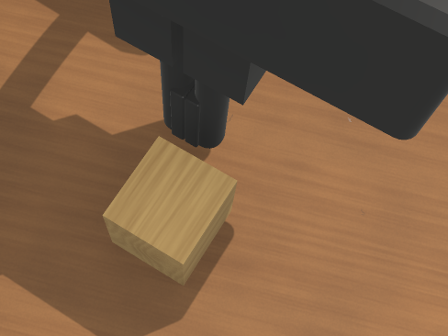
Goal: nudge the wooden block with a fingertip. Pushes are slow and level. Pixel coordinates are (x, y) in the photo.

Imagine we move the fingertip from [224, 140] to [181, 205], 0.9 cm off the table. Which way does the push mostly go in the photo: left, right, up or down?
down

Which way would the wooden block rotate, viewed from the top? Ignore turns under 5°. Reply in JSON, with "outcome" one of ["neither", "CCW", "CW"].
{"outcome": "neither"}
